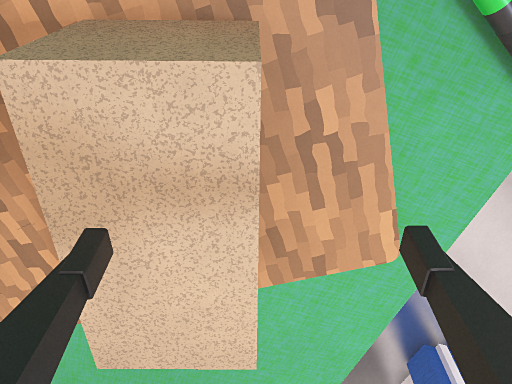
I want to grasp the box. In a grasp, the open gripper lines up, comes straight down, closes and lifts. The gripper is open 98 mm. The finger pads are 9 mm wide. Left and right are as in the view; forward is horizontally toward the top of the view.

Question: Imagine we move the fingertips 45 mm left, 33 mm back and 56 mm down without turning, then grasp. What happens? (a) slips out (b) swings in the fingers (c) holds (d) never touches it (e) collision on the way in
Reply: c

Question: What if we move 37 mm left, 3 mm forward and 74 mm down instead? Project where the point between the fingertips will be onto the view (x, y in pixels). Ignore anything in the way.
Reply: (181, 140)

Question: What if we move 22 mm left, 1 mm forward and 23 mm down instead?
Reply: (199, 199)

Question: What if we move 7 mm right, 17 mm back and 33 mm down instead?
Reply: (272, 221)

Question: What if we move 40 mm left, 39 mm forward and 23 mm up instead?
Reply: (86, 173)
